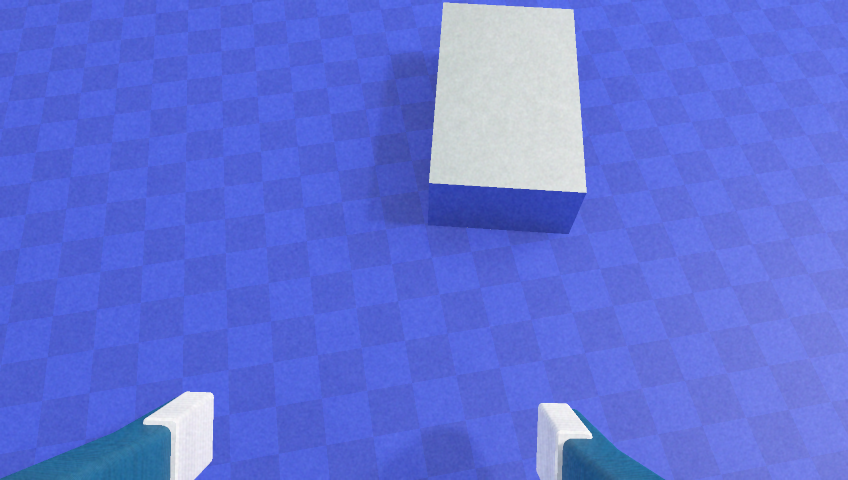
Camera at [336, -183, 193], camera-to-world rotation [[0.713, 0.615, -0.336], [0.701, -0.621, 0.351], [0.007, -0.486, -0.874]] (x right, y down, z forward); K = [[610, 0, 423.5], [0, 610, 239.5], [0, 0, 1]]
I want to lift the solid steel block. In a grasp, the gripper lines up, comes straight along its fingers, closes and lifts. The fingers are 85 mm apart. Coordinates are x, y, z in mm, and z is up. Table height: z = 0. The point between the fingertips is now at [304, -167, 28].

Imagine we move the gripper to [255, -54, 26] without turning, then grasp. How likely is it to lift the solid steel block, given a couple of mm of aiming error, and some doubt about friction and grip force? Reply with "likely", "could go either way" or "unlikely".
could go either way
